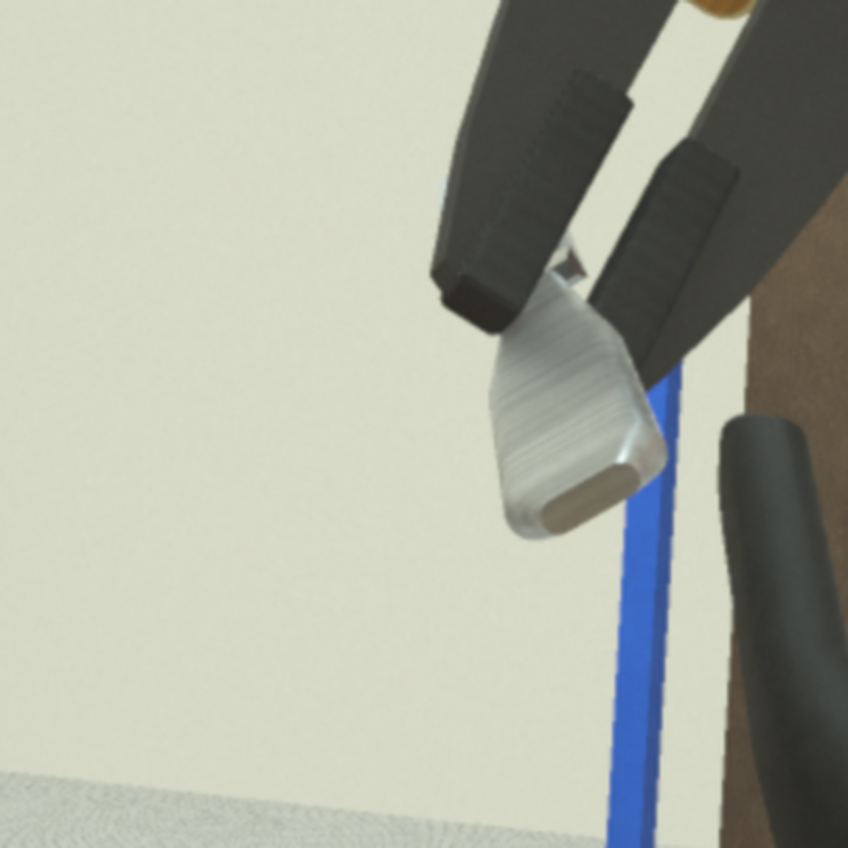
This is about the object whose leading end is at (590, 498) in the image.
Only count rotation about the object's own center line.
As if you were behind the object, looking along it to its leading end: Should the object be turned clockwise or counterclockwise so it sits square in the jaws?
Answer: clockwise
